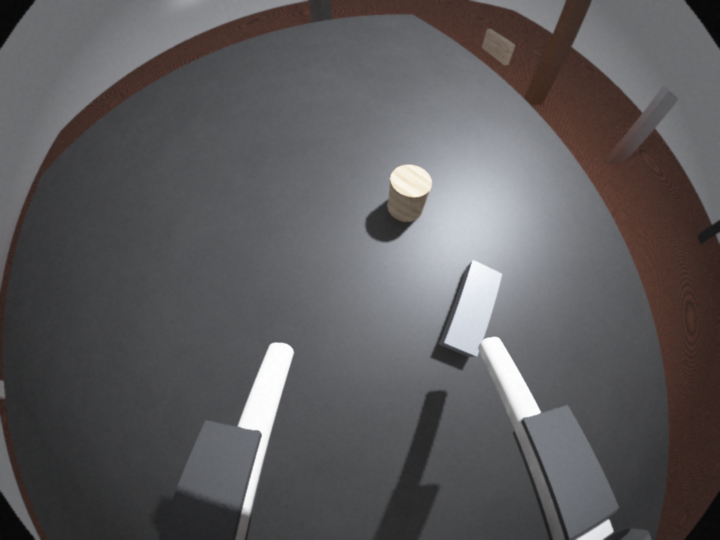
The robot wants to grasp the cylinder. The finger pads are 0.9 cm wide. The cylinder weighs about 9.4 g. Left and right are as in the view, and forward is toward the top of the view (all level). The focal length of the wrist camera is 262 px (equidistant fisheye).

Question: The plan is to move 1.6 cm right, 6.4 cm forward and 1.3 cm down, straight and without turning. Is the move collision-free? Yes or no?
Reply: Yes

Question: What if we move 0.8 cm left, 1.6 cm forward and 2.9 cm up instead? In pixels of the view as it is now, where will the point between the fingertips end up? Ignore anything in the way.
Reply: [372, 303]
